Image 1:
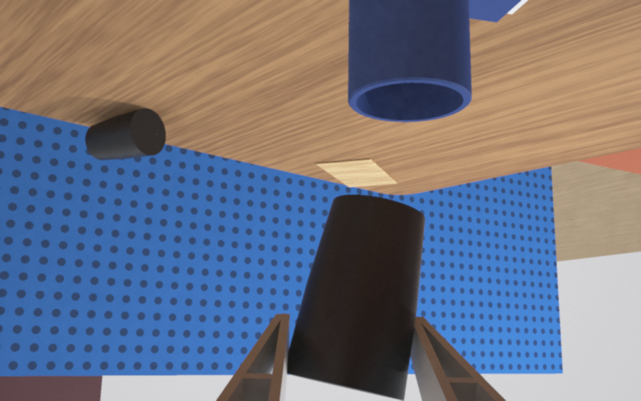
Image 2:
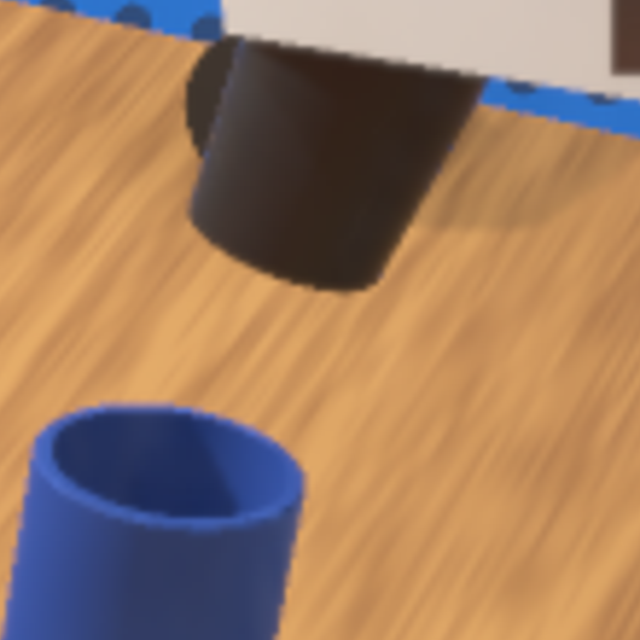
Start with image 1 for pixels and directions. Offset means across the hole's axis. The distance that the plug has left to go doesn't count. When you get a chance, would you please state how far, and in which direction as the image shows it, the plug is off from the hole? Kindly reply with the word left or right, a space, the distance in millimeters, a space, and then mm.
left 6.2 mm

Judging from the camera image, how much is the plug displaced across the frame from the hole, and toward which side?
6.2 mm toward the left

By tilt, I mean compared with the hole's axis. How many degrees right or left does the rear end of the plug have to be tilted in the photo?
11° right.

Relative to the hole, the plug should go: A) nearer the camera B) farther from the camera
B

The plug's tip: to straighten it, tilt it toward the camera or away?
Toward, by 5°.

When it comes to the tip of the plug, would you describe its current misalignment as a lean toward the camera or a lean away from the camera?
Away
